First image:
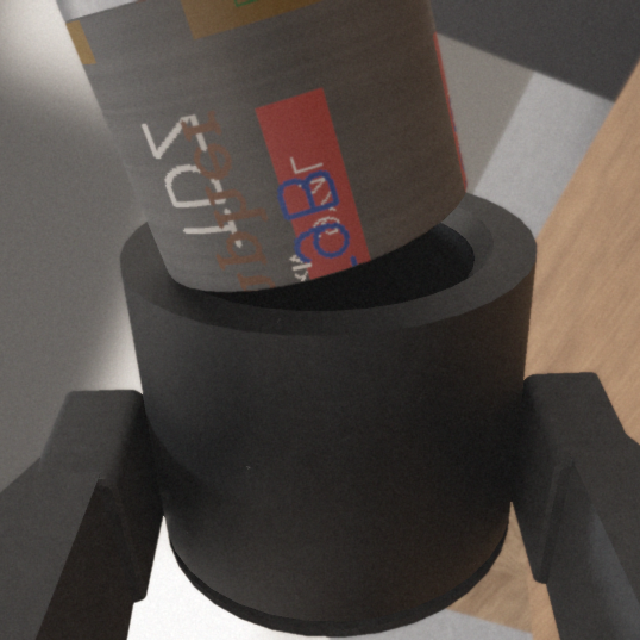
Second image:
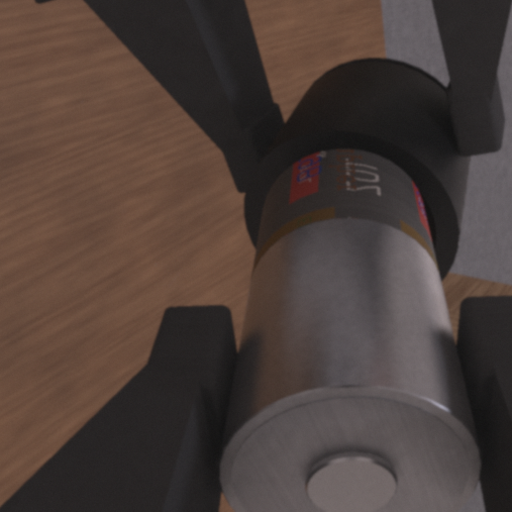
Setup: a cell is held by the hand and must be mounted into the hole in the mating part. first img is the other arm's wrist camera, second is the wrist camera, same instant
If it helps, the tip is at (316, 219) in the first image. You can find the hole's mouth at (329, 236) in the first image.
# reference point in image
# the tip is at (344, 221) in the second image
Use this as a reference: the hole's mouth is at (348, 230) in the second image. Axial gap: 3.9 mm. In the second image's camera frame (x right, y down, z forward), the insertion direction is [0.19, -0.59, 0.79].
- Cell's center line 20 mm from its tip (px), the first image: (257, 28)
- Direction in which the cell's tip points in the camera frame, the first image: [0.26, 0.86, 0.45]
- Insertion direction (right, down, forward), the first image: [0.01, 0.88, 0.47]
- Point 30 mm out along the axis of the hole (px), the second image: (312, 327)
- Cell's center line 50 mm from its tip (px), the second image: (349, 411)
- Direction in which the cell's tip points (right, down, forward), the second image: [-0.05, -0.55, 0.83]
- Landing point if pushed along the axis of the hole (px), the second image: (348, 210)
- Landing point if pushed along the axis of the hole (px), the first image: (317, 253)
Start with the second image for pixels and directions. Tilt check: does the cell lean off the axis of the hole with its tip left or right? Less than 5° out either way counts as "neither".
Left
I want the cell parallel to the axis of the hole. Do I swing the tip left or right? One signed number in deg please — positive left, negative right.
-12
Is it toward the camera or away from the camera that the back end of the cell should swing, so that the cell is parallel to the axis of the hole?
Away
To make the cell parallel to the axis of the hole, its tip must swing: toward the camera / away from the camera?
Toward
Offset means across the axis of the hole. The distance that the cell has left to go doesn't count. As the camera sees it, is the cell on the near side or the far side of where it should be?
the near side
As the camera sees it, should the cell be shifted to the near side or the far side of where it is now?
the far side
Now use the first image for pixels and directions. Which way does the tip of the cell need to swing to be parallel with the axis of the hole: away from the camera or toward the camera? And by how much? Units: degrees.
Away, 1°
